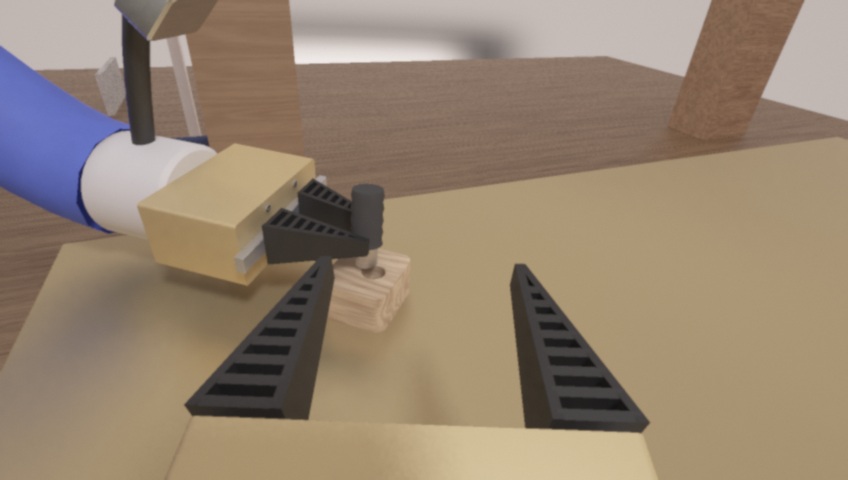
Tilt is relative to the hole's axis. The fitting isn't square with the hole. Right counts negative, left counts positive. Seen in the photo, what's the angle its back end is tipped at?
-2°

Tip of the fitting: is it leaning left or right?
Left.

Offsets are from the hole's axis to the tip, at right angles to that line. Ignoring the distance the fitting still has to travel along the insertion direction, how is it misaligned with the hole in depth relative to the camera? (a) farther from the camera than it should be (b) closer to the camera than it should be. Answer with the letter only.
a

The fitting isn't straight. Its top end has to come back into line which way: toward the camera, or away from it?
toward

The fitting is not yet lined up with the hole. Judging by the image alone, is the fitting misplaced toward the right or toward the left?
Toward the left
